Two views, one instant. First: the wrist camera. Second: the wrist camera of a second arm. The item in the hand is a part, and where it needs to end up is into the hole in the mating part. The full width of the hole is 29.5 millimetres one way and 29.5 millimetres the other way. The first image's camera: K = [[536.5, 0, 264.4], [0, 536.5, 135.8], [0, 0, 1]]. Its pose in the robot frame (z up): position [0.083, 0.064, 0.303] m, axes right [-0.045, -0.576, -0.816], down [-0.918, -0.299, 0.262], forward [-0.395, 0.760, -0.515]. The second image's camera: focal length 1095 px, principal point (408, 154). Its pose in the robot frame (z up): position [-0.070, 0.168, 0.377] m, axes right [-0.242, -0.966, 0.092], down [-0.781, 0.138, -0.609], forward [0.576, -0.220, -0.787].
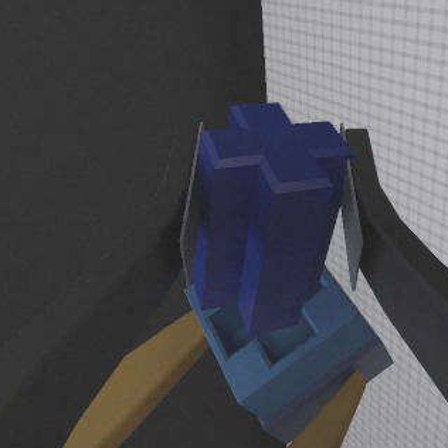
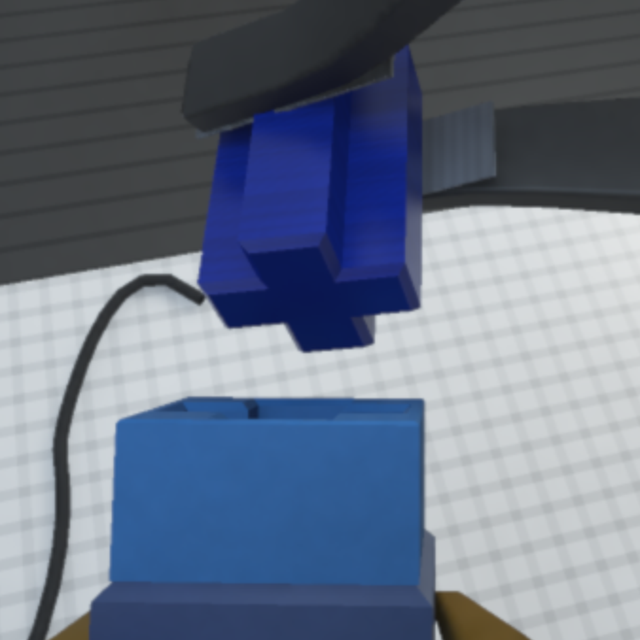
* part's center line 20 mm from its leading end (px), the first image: (264, 221)
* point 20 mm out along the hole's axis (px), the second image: (291, 254)
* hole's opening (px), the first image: (264, 300)
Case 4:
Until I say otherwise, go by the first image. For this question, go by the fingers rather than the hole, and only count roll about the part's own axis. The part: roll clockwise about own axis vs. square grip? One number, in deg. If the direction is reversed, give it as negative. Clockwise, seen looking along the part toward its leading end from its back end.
-19
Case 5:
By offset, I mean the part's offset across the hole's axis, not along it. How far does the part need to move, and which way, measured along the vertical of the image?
2 mm toward the top
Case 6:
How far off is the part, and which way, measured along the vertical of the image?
2 mm toward the bottom
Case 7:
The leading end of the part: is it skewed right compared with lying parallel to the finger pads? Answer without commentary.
no
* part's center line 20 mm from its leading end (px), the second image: (319, 185)
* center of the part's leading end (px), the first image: (253, 283)
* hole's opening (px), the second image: (288, 407)
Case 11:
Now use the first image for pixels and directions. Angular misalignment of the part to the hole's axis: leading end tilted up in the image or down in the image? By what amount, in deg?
16° down
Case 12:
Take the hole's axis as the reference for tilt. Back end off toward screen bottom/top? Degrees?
Toward screen top, 16°
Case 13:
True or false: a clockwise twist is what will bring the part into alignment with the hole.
False
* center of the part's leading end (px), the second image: (310, 303)
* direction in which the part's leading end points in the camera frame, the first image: [-0.13, 0.82, 0.56]
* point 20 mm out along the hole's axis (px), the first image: (234, 267)
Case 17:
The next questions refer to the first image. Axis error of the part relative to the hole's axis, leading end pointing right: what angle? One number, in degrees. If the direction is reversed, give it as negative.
-26
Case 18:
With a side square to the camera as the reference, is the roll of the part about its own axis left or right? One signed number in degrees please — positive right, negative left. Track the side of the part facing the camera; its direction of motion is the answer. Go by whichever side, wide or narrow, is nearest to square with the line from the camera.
25
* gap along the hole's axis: 13 mm
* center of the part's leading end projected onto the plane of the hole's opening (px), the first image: (272, 305)
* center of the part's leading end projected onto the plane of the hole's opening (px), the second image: (308, 406)
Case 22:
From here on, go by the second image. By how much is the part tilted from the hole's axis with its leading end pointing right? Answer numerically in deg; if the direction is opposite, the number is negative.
-3
